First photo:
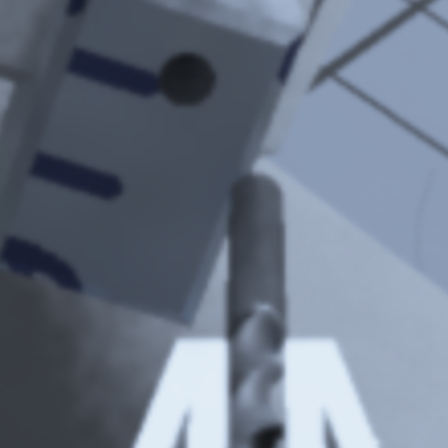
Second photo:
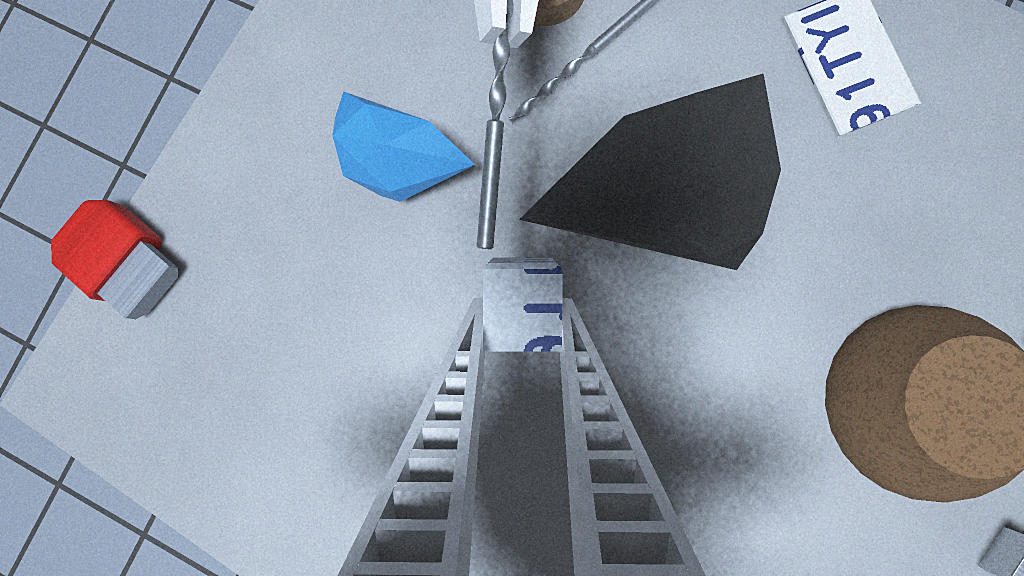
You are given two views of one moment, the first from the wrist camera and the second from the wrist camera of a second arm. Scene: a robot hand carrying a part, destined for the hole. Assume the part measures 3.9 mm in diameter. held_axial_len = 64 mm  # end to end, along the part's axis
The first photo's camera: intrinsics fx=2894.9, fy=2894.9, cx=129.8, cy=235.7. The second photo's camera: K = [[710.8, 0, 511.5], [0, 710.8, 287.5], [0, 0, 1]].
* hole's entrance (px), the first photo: [186, 79]
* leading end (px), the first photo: [256, 197]
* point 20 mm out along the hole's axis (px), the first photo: [202, 173]
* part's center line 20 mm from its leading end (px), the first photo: [256, 288]
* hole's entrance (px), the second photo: [516, 261]
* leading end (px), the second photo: [484, 248]
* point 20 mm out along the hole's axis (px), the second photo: [516, 170]
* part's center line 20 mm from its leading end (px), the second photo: [492, 160]
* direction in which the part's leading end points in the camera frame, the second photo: [-0.09, 0.99, 0.11]
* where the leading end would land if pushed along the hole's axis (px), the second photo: [484, 260]
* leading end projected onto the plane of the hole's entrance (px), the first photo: [253, 184]
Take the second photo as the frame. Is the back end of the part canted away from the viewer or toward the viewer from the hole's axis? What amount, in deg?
1° toward
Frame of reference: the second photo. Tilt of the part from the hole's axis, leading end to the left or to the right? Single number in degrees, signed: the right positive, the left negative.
-5
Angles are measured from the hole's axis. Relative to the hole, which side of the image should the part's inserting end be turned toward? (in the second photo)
Right
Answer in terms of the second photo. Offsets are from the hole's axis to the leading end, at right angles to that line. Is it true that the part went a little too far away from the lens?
Yes
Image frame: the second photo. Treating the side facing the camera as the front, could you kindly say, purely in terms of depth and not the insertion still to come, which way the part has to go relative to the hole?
Toward the front
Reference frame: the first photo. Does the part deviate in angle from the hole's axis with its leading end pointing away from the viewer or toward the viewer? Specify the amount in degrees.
4° away
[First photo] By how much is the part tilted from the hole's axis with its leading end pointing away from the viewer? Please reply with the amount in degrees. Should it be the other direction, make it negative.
4
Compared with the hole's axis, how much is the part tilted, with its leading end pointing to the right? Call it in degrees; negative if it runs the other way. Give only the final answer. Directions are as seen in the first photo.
4
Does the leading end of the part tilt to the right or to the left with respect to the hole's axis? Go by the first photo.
right
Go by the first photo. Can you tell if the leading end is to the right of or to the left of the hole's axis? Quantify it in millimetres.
3 mm right
